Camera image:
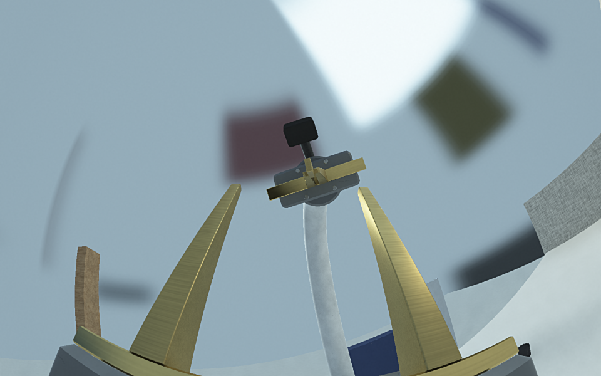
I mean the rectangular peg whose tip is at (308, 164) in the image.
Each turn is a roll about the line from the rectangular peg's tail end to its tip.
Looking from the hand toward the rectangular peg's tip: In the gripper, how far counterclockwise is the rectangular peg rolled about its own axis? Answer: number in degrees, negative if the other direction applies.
8
